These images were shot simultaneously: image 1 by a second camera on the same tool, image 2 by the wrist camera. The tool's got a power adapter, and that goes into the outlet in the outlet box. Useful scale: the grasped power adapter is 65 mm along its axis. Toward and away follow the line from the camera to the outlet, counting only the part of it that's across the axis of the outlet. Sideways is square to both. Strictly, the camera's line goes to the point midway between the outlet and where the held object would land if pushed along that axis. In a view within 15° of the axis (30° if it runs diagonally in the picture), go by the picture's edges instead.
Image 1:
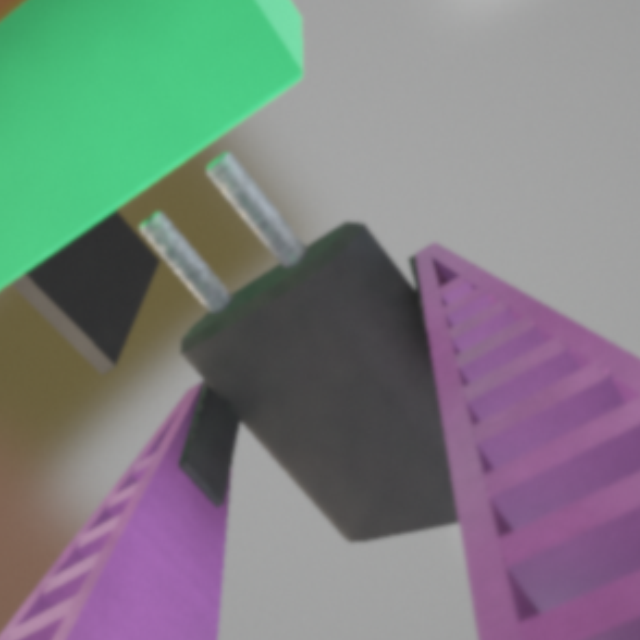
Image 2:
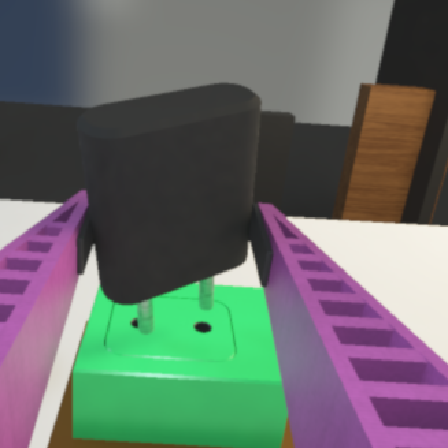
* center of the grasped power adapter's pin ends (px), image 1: (180, 190)
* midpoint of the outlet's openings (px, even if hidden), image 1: (166, 144)
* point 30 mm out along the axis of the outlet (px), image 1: (282, 291)
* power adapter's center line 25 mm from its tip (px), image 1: (287, 318)
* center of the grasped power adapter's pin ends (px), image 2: (177, 317)
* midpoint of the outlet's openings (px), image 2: (171, 324)
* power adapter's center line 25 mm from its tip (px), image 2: (175, 250)
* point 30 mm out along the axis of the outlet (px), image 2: (178, 235)
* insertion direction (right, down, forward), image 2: [-0.08, 0.93, 0.36]
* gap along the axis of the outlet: 0.006 m
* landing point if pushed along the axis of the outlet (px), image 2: (175, 334)
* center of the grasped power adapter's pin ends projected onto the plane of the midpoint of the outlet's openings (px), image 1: (154, 158)

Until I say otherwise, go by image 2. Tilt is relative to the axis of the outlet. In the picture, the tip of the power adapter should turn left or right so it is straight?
left

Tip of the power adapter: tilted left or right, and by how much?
Right by 4.4°

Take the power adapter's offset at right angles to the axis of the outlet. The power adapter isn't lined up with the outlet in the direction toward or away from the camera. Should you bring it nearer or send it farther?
Farther

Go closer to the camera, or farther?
Farther.

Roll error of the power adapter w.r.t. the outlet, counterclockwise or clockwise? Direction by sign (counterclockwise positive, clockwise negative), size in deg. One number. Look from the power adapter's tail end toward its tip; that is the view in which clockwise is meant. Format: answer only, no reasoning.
27.2

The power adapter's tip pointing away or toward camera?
away

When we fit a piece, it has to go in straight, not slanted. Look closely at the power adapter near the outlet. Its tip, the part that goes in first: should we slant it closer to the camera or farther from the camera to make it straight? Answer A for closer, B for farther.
A

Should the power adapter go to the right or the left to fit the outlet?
It should go to the left.

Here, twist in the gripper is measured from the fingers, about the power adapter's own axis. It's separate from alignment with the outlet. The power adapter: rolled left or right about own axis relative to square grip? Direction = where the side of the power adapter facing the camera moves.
right

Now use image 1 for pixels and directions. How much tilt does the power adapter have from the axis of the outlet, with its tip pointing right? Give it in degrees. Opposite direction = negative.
-1.0

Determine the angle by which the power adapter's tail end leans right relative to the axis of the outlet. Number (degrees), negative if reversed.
1.0
